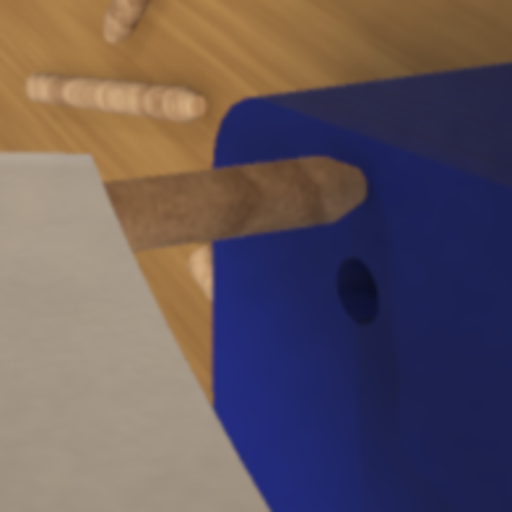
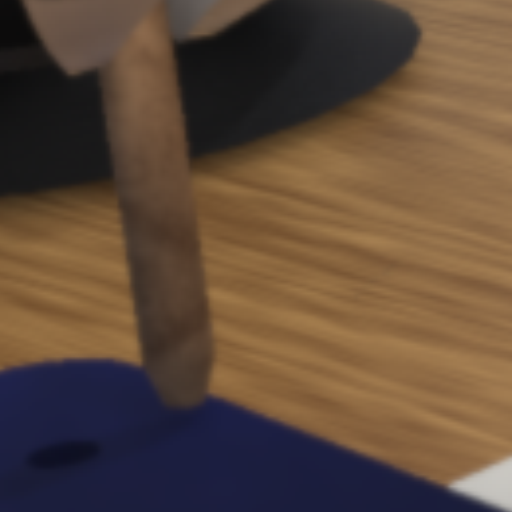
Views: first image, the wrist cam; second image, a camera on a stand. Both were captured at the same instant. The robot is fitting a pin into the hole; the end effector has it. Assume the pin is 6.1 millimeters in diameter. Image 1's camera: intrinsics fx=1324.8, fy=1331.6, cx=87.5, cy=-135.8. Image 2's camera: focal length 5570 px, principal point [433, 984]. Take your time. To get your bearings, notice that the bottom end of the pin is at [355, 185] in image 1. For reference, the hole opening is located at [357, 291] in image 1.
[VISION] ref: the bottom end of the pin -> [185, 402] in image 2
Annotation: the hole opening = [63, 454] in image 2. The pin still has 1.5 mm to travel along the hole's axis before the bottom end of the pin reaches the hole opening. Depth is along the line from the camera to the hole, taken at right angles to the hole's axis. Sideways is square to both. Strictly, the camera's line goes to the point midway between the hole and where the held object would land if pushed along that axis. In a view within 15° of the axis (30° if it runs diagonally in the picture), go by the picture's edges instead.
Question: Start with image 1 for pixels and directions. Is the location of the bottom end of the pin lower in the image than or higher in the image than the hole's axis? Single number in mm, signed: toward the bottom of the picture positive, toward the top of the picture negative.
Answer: -9
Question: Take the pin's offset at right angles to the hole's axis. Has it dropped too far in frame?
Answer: No
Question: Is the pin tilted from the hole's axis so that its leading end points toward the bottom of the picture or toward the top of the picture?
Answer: down
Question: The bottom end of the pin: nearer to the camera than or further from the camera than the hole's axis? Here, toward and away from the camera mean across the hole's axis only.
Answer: nearer
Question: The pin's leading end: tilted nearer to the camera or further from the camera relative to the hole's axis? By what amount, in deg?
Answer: further, 1.1°
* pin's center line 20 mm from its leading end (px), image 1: [174, 209]
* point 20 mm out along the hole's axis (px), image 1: [179, 330]
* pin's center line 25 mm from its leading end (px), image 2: [142, 102]
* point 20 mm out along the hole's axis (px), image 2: [17, 217]
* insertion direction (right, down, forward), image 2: [0.15, 0.90, 0.40]
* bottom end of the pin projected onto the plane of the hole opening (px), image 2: [188, 418]
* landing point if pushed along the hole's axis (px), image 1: [367, 183]
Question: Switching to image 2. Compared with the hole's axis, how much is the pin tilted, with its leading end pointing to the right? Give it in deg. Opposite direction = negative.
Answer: -2.1
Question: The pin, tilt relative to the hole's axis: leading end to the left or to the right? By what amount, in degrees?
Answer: left, 2.1°
